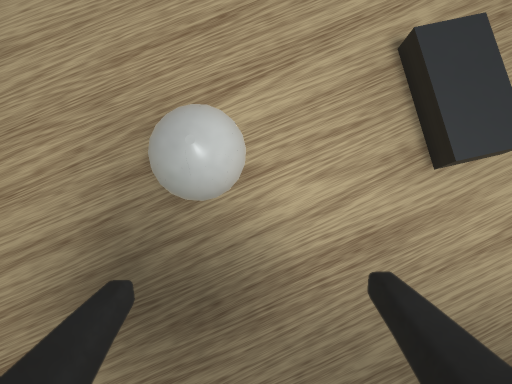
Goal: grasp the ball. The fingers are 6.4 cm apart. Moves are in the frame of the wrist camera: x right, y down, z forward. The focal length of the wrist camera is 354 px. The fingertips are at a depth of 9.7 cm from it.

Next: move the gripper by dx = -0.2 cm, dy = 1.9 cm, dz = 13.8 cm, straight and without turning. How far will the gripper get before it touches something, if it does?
All the way
